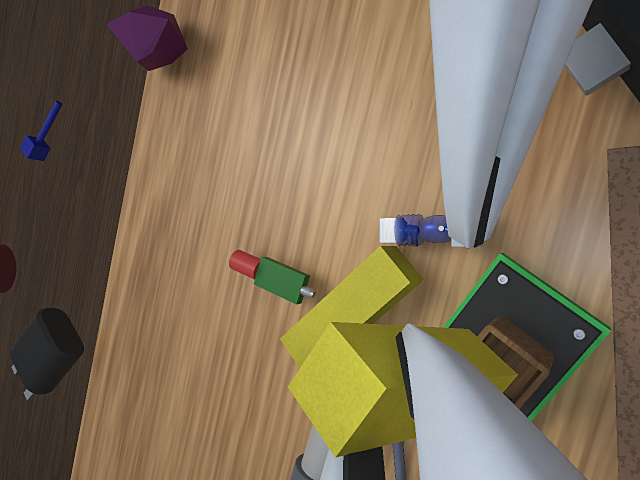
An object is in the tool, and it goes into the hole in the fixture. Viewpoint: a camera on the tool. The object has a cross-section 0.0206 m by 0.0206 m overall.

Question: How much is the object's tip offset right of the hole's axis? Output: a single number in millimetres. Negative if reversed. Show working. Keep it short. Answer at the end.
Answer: Leading end at x=473, y=374, hole at x=496, y=373
Gap along the axis ≈ 19.1 mm
Pushed straight in, it lands at x=484, y=362
Its miss has a component of 12.6 px left
Scale that way ≈ 2.96 px/mm
Offset = 12.6 / 2.96 = 4.3 mm
So: -4.3

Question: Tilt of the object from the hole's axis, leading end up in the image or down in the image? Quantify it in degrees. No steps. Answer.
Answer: down, 8°

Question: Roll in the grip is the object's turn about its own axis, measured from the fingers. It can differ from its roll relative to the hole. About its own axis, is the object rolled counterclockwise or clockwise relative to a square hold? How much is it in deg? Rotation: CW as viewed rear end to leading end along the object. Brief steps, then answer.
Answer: Across its leading end, its midline runs from x=450, y=352 to x=497, y=399
Square in the fingers, that would run from x=450, y=352 to x=497, y=398
So it's rolled about 1° clockwise
So: clockwise, 1°

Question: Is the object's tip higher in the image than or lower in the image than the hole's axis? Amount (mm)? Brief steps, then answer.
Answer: Leading end at x=473, y=374, hole at x=496, y=373
Gap along the axis ≈ 19.1 mm
Pushed straight in, it lands at x=484, y=362
Its miss has a component of 9.6 px up in the image
Scale that way ≈ 2.83 px/mm
Offset = 9.6 / 2.83 = 3.4 mm
So: higher, 3.4 mm

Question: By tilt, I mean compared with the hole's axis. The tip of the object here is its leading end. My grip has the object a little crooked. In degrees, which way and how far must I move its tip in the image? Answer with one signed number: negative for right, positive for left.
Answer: 15°
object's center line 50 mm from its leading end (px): x=382, y=383
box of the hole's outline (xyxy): [454, 331, 542, 416]
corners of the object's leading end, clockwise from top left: x=468, y=328, x=518, y=374, x=477, y=422, x=433, y=374
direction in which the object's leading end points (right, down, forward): [0.68, 0.15, 0.72]
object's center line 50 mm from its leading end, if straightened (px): x=429, y=422
